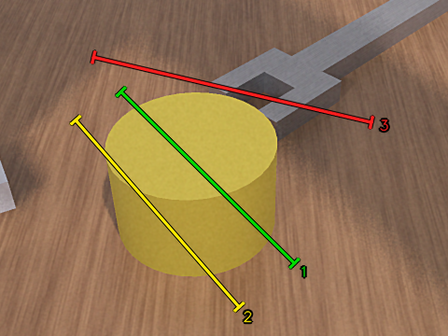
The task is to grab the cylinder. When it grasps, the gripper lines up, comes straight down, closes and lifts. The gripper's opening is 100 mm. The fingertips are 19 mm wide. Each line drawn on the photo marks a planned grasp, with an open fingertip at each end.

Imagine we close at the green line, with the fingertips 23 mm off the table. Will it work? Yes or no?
Yes
